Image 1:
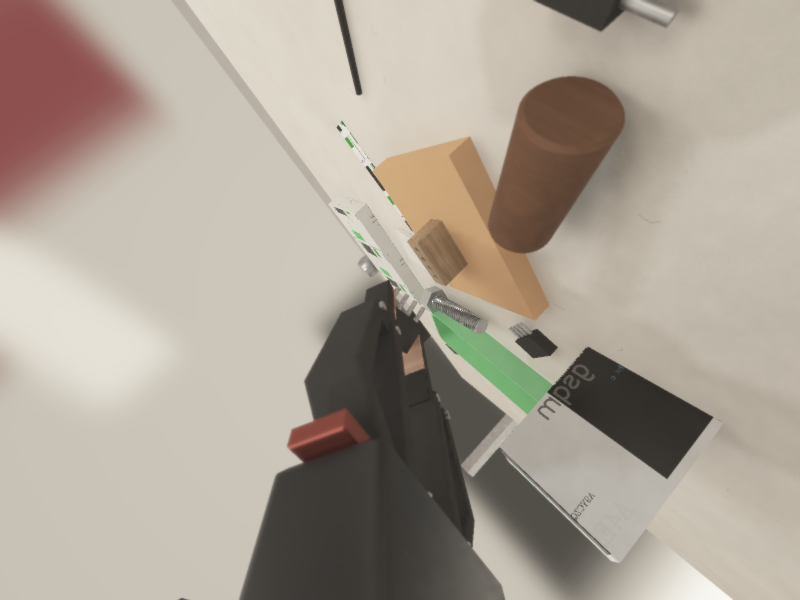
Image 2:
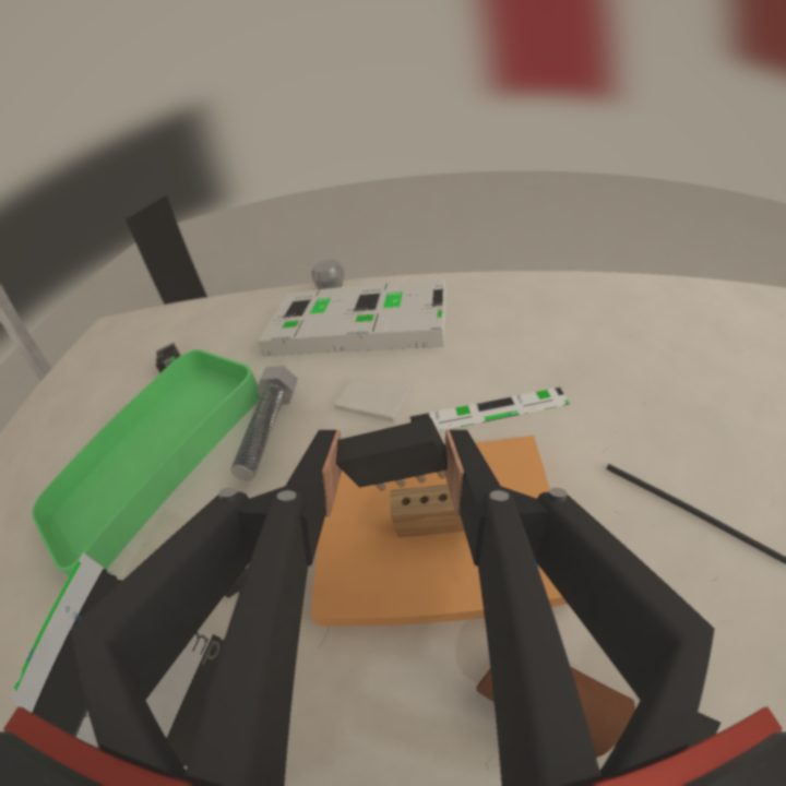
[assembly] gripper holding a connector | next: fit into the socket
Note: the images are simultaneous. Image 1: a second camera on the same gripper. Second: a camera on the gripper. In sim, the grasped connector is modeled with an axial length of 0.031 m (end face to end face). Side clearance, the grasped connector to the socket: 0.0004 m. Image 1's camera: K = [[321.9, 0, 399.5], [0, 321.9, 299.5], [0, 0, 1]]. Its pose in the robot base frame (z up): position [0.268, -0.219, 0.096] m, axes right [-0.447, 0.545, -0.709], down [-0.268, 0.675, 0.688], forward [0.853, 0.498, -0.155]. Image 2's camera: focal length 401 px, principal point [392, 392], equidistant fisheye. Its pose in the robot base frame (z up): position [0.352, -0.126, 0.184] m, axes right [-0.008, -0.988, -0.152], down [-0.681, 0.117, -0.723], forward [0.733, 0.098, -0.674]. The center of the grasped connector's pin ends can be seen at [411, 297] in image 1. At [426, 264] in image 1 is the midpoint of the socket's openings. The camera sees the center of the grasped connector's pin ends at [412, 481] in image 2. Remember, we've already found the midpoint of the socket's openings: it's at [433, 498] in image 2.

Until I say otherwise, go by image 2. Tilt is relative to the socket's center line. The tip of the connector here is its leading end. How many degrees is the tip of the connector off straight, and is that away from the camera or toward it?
7°, away from the camera
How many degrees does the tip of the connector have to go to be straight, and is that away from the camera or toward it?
7°, toward the camera
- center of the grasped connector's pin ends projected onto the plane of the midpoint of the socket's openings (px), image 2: [418, 511]
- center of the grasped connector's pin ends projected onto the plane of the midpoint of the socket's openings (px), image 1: [436, 273]
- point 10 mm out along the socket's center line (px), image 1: [415, 274]
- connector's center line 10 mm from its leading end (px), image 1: [403, 311]
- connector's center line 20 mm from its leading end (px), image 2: [394, 457]
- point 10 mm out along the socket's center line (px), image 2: [431, 485]
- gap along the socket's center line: 22.9 mm
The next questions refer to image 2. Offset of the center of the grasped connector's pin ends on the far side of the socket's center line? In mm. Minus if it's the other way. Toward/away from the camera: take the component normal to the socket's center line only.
-5.1
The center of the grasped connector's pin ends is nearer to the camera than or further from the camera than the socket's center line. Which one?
nearer
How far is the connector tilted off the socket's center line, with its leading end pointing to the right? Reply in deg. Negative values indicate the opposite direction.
12
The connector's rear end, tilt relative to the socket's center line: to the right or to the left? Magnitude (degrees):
left, 12°
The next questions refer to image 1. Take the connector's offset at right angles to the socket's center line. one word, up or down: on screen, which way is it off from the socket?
down
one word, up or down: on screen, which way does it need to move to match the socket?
up
